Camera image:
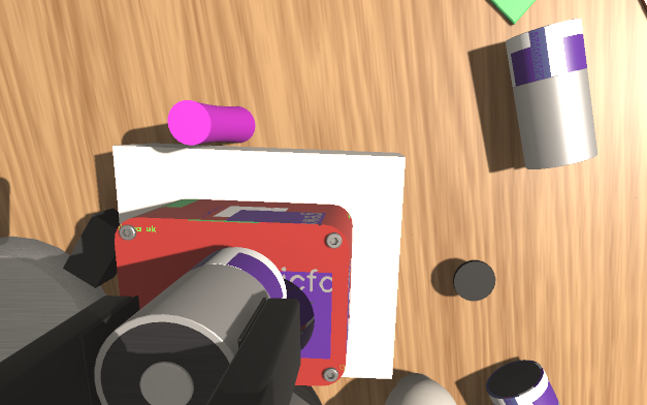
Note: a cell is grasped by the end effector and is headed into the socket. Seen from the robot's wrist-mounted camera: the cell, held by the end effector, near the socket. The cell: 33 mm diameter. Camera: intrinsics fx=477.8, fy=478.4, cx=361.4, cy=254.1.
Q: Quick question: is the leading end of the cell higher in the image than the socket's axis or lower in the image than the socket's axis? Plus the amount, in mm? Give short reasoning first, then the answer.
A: Tip at (238, 293), socket at (268, 319)
Gap along the axis ≈ 11.7 mm
Pushed straight in, it lands at (247, 282)
Its miss has a component of 36.6 px up in the image
Scale that way ≈ 2.54 px/mm
Offset = 36.6 / 2.54 = 14.4 mm
Answer: 14.4 mm higher

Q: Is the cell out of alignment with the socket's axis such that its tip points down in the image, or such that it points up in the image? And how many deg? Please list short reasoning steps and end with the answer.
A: Tip at (238, 293)
50 mm back along its center line: (186, 361)
If it were straight, that would be at (186, 361)
The difference has a component of 0.0 px down in the image
At about 3.77 px/mm, that's 0.0 / 3.77 = 0.0 mm
Its tail end leans asin(0.0 / 50) = 0° that way
Answer: 0°

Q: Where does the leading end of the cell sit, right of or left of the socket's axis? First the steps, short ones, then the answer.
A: Tip at (238, 293), socket at (268, 319)
Gap along the axis ≈ 11.7 mm
Pushed straight in, it lands at (247, 282)
Its miss has a component of 19.1 px left
Scale that way ≈ 2.69 px/mm
Offset = 19.1 / 2.69 = 7.1 mm
Answer: left

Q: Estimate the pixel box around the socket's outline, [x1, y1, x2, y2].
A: [222, 275, 314, 361]

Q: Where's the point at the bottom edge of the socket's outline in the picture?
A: (270, 361)

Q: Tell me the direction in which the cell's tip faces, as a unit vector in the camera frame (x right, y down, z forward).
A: [0.01, -0.25, 0.97]

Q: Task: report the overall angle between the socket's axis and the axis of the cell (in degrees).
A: 0
